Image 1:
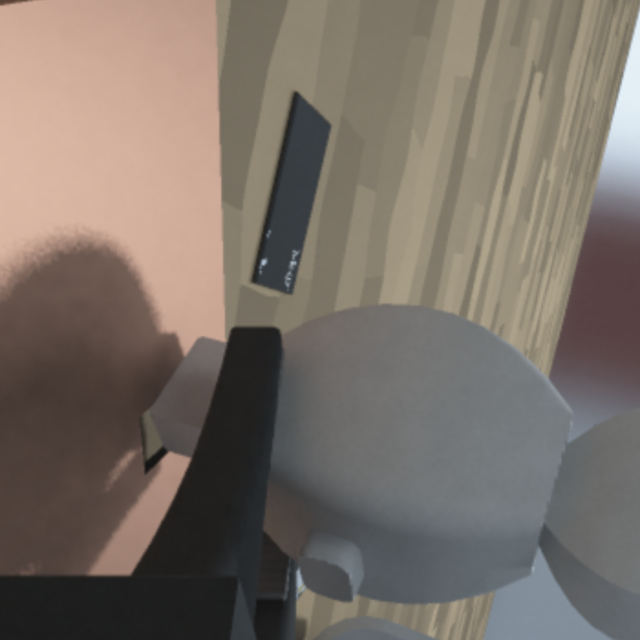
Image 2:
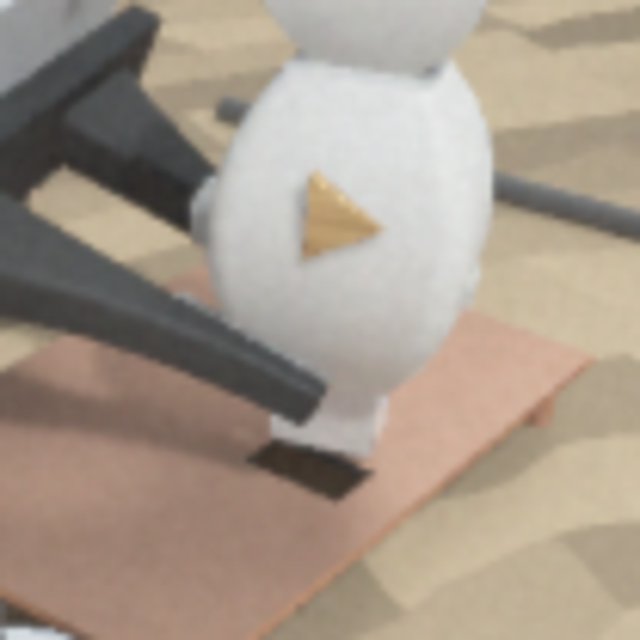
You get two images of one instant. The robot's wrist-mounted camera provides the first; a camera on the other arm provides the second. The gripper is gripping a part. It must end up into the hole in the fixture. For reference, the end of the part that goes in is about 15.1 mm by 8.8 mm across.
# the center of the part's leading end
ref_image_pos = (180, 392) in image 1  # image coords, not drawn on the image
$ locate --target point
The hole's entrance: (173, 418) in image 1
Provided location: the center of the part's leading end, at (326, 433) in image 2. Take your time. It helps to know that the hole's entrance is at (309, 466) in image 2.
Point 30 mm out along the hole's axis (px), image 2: (329, 280)
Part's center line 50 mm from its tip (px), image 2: (364, 102)
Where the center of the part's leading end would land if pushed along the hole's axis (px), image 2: (325, 446)
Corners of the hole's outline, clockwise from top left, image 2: (242, 460), (283, 432), (376, 473), (336, 503)

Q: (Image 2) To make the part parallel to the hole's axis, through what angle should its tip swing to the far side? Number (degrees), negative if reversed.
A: 0
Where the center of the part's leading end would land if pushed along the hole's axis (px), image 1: (166, 388)

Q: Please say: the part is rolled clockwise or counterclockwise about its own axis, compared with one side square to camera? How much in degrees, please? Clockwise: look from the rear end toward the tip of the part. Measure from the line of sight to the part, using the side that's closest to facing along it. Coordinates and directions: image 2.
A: Clockwise, 10°

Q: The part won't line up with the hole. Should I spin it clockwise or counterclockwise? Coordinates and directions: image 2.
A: Spin it 21° clockwise.

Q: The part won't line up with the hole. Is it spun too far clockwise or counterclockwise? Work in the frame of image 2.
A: It's spun 21° too far counterclockwise.

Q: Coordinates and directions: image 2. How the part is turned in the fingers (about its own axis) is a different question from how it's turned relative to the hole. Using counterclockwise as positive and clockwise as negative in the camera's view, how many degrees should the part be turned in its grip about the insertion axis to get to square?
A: -4°

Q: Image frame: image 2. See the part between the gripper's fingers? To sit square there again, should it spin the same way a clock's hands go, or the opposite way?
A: It should spin the same way as a clock's hands, by 4°.
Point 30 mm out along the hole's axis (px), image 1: (358, 470)

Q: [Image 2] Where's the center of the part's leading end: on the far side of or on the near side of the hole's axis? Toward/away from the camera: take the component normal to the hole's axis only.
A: Far side

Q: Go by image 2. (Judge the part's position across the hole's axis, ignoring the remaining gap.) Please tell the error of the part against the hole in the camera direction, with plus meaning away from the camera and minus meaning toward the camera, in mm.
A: +5.9 mm
